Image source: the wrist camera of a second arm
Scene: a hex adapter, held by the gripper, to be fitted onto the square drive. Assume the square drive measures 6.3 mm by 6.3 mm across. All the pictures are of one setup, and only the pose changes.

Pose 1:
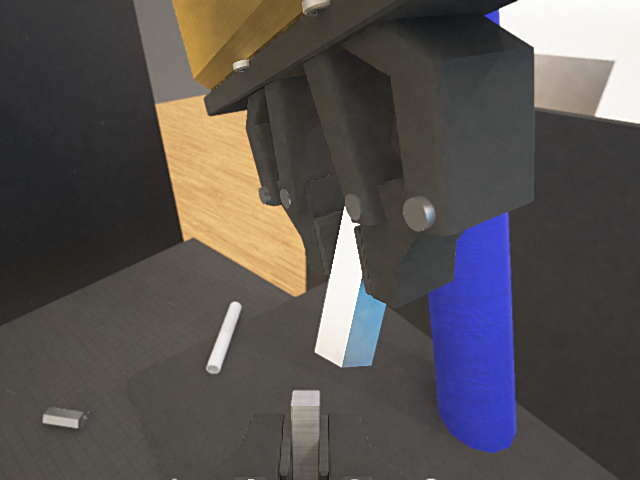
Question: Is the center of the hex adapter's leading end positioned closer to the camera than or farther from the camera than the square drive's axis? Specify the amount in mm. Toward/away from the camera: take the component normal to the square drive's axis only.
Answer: 2 mm farther

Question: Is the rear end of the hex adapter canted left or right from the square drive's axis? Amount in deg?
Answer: 11° right

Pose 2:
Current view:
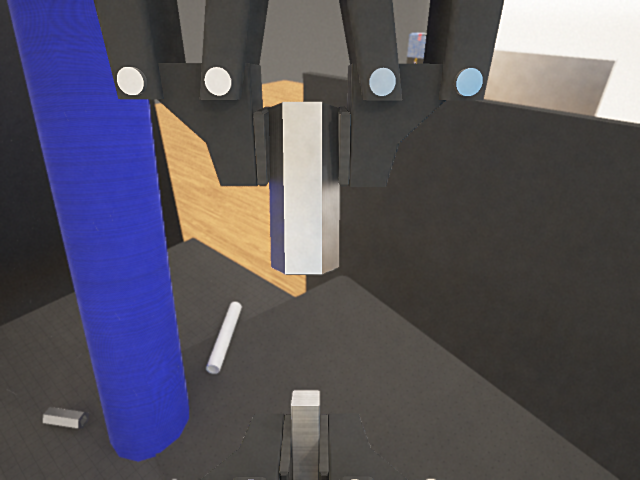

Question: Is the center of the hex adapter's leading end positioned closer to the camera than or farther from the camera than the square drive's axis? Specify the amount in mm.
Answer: 0 mm

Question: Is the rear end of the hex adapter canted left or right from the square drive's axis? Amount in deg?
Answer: 0°

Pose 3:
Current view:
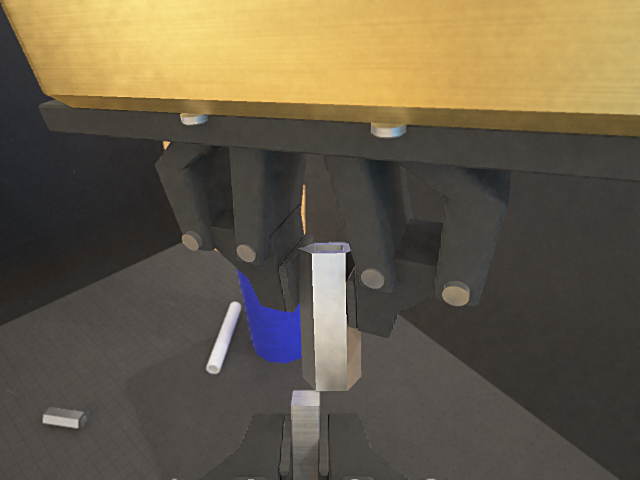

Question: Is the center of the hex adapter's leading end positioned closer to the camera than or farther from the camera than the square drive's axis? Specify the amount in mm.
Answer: 8 mm farther

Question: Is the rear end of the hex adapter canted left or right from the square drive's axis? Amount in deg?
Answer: 2° left
